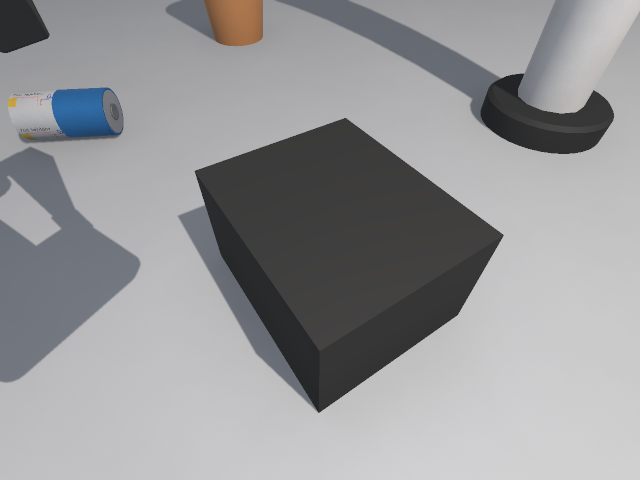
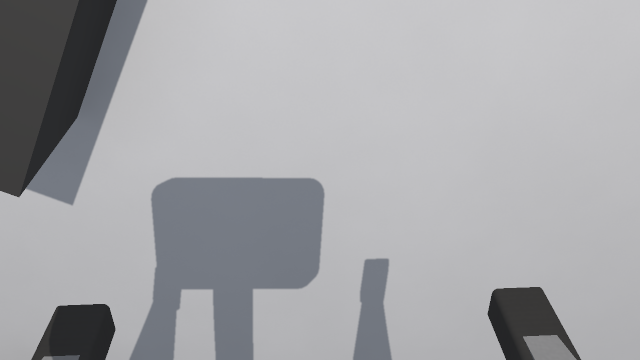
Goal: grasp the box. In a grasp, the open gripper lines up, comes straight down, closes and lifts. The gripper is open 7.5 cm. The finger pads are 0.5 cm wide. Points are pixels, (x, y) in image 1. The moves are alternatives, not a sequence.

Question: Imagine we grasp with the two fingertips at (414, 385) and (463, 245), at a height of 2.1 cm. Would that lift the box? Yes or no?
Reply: No

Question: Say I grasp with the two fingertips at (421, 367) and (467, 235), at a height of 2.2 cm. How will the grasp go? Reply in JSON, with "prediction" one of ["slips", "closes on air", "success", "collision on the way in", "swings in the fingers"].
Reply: {"prediction": "slips"}
